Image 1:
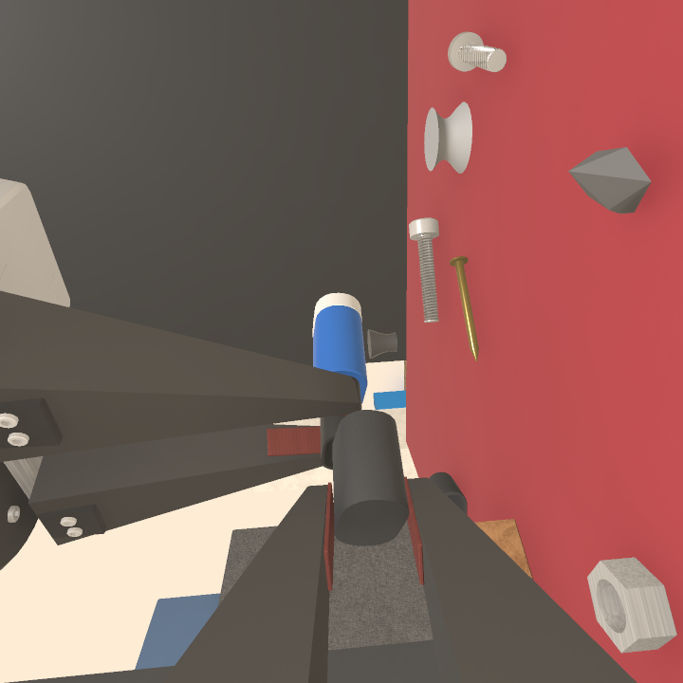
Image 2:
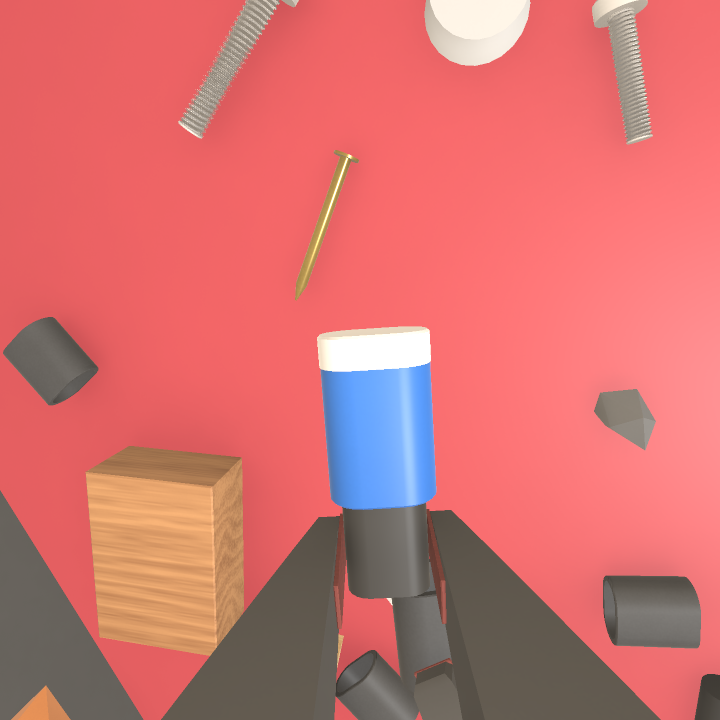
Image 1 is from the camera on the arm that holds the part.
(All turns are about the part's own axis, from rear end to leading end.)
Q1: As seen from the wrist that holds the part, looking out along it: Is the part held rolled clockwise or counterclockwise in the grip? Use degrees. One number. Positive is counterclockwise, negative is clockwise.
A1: -16

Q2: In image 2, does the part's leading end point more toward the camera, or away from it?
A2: toward

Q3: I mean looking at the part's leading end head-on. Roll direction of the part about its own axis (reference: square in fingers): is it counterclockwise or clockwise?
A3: counterclockwise

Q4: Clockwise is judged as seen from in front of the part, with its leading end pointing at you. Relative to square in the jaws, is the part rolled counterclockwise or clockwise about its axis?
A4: counterclockwise
